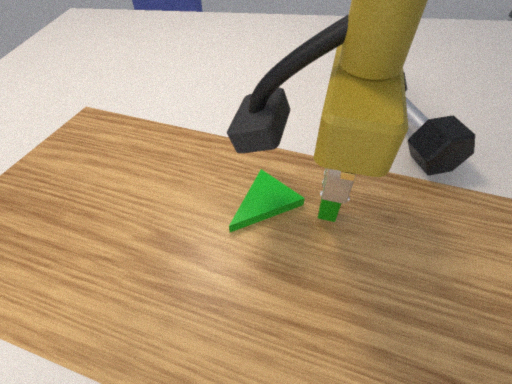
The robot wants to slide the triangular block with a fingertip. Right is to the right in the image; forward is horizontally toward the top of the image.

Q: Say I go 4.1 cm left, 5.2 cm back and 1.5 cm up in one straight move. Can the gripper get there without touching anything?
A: Yes.
